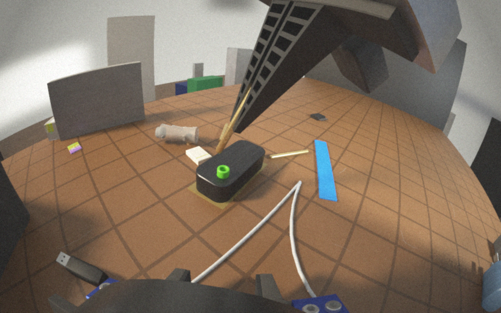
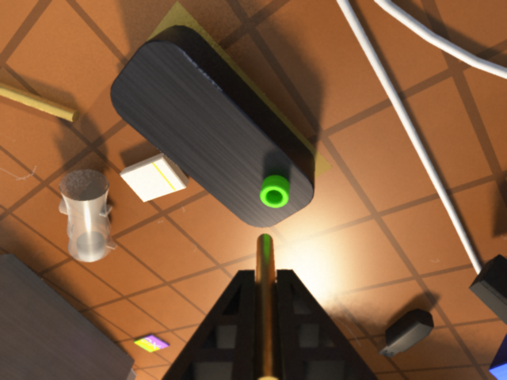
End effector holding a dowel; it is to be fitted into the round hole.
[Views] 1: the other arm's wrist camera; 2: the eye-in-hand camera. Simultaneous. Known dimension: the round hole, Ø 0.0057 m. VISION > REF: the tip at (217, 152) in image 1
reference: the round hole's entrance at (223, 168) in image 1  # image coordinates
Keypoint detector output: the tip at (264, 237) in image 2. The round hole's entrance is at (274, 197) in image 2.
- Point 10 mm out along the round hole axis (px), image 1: (224, 157)
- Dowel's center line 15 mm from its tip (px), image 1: (226, 136)
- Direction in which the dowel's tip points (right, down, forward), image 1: [-0.49, 0.70, 0.53]
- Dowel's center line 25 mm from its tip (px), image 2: (266, 286)
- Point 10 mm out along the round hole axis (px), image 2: (270, 217)
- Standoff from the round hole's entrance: 14.0 mm
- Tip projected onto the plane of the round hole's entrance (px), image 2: (270, 208)
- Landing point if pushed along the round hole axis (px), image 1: (216, 167)

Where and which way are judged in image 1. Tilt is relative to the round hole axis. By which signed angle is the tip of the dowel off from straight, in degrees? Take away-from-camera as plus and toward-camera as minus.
+4°

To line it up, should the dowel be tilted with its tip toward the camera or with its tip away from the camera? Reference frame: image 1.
Tilt it 4° with its tip toward the camera.

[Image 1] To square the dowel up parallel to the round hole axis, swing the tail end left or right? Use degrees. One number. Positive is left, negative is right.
+19

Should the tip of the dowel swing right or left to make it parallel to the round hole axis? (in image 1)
Right

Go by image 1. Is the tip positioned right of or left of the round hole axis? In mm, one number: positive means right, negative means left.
-5.3

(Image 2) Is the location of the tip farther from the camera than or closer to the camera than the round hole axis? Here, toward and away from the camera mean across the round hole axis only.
Farther
